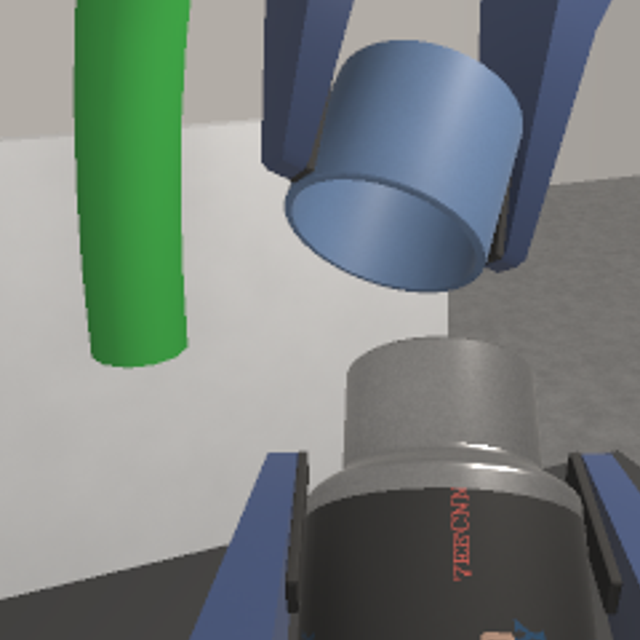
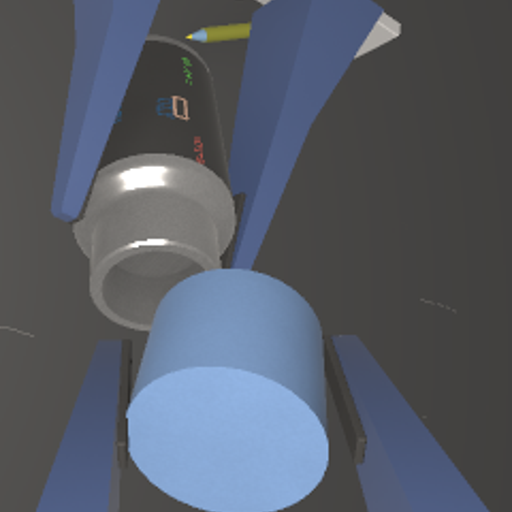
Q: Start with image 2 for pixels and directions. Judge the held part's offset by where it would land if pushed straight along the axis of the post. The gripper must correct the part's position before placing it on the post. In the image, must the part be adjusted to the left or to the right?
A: To the left

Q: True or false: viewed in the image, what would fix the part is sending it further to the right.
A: False

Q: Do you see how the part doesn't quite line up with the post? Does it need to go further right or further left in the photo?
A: It needs to go further left.

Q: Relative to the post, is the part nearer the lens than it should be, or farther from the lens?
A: Nearer

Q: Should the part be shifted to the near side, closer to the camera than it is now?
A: No

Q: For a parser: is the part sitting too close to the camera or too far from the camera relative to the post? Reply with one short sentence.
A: It is too close to the camera.

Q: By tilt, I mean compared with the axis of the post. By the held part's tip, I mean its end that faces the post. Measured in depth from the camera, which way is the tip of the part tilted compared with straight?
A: Away from the camera

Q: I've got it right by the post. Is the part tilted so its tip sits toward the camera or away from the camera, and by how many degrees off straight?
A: Tip away from the camera, 12°

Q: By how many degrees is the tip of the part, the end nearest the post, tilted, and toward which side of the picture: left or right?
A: 11° to the right
